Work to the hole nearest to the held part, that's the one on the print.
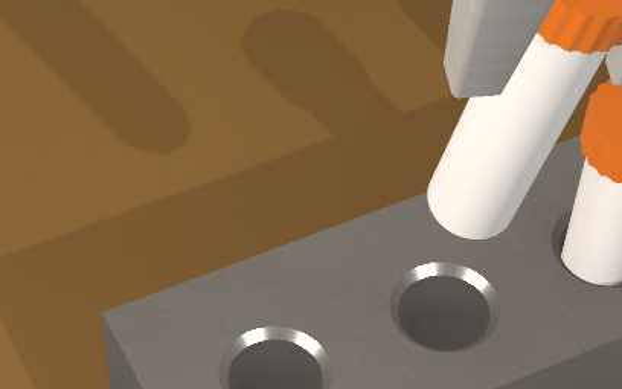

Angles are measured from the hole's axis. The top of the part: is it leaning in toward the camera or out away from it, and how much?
In toward the camera, 7 degrees
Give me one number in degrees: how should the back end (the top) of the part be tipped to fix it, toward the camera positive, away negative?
-7°
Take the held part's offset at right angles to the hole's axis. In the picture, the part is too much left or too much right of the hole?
Too much right
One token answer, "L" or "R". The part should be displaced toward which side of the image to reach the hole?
L
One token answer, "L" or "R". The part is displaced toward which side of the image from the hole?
R
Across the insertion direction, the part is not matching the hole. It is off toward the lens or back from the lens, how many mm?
Toward the lens, 2 mm.
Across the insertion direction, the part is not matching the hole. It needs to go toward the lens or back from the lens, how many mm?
Back from the lens, 2 mm.
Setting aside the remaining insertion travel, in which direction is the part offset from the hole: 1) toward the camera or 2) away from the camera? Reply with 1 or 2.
1
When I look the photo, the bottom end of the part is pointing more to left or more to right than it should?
left
